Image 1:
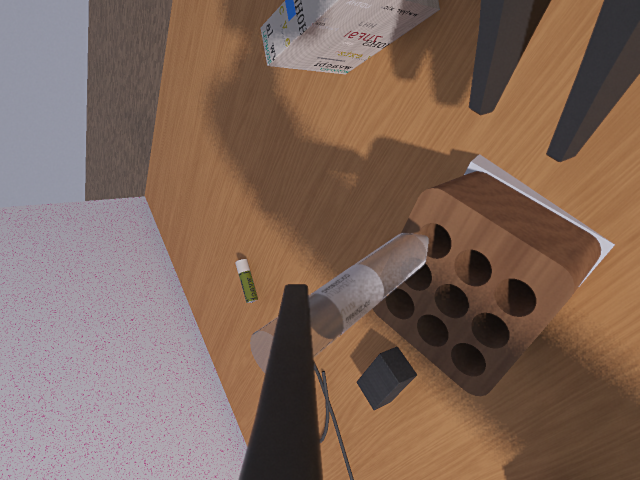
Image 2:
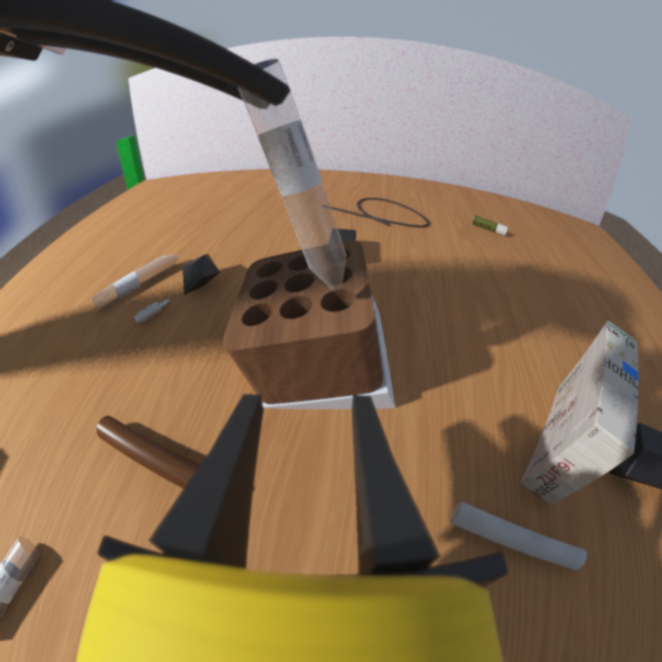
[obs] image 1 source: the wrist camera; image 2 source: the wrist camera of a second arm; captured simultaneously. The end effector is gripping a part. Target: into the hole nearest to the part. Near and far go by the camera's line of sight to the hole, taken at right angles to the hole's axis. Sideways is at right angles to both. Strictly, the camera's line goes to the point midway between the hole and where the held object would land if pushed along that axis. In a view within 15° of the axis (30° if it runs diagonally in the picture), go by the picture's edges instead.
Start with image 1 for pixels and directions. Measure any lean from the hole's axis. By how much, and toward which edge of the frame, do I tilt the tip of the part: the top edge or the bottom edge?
5° toward the bottom edge
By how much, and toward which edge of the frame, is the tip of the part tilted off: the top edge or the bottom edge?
5° toward the top edge
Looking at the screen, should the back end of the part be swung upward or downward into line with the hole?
upward
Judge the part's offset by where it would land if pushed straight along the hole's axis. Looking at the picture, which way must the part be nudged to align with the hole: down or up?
Down
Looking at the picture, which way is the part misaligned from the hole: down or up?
Up
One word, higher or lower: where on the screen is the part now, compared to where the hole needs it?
higher
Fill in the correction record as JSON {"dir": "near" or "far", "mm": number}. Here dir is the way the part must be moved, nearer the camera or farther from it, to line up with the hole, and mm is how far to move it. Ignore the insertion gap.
{"dir": "far", "mm": 2}
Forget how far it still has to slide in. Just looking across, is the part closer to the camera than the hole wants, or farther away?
closer
